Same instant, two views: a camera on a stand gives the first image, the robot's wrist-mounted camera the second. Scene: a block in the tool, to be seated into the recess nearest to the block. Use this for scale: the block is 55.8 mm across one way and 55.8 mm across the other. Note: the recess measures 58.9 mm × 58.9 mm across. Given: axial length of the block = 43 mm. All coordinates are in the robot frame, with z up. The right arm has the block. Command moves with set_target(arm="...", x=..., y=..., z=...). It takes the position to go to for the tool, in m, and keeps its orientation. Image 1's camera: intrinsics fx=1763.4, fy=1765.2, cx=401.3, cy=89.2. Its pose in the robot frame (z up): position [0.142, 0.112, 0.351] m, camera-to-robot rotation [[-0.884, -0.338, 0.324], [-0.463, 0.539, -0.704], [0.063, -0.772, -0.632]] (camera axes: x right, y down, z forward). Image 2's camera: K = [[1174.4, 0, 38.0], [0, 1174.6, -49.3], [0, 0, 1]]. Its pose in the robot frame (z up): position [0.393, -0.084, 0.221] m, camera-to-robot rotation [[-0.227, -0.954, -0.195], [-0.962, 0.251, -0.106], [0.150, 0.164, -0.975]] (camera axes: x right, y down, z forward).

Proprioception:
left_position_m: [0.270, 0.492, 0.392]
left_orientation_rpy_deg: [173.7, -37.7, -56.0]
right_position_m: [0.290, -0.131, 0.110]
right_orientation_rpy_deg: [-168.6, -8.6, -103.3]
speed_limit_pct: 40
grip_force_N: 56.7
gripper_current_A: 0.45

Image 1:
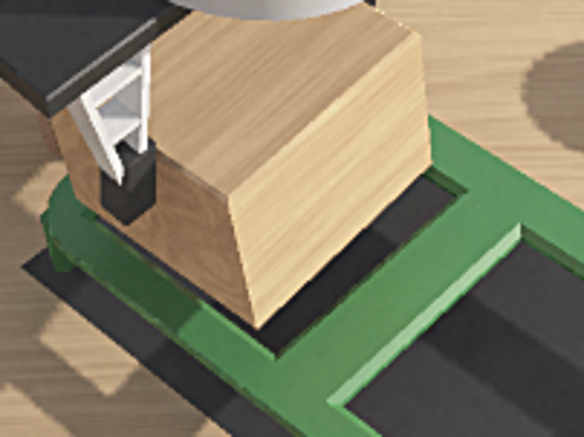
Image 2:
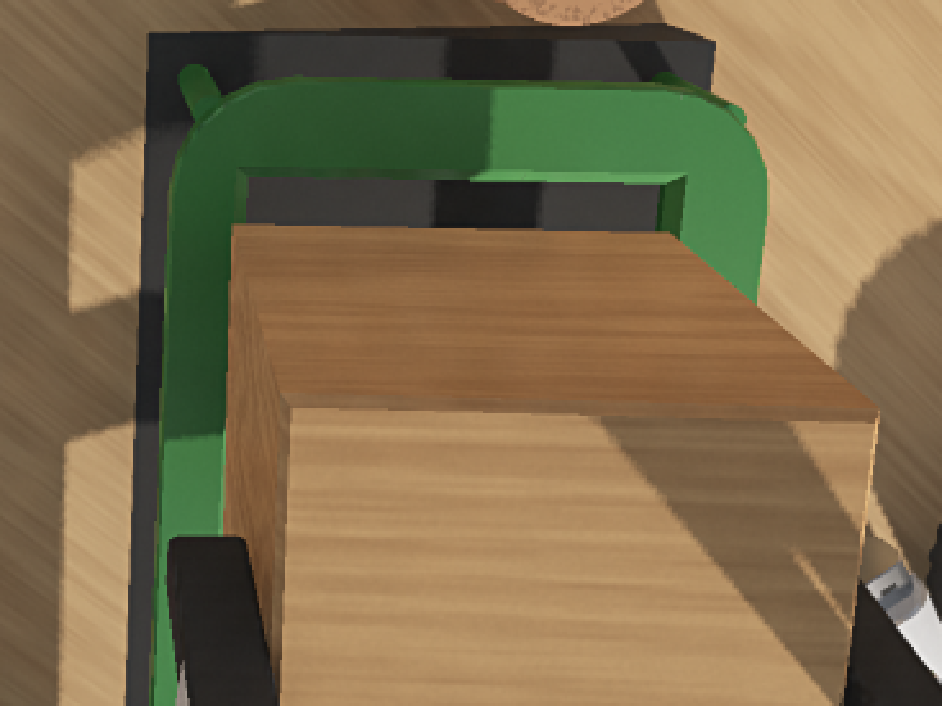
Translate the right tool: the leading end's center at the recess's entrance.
set_target(arm="right", x=0.289, y=-0.138, z=0.100)
